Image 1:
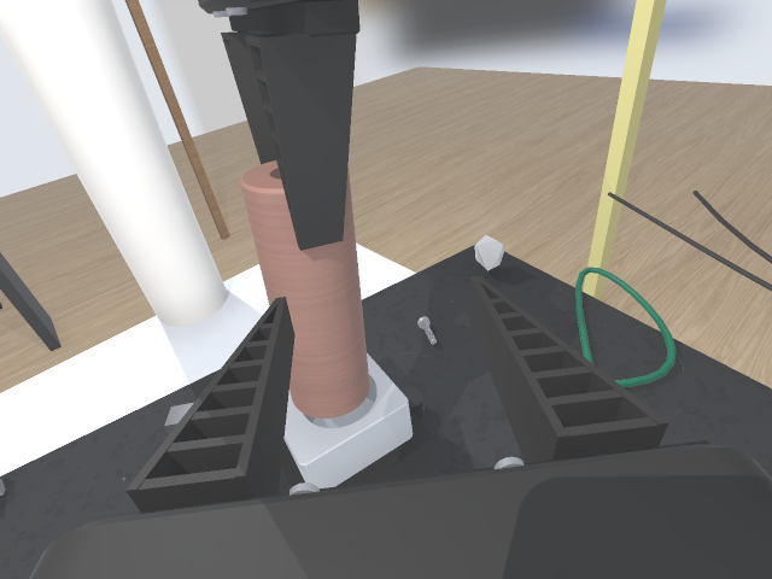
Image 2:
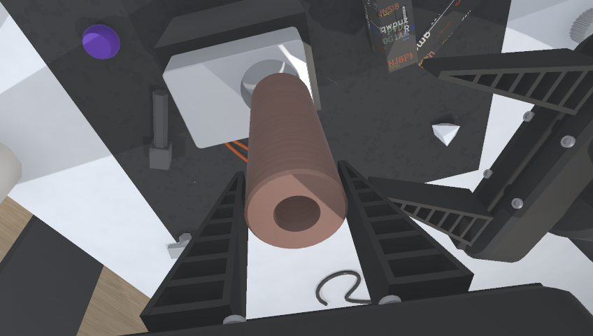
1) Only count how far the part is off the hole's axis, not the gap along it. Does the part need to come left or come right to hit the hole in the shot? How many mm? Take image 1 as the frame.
Right, 3 mm
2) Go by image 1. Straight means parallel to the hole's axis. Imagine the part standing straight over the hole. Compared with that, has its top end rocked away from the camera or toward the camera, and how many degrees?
Away from the camera, 2 degrees.
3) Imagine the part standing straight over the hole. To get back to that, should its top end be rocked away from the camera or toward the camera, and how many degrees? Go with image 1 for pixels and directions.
Toward the camera, 2 degrees.
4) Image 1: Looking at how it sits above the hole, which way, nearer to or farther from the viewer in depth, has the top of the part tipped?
Away from the viewer
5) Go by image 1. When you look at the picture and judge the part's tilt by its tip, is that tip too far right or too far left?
The tip is too far left.
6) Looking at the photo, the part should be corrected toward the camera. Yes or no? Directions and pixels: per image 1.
No
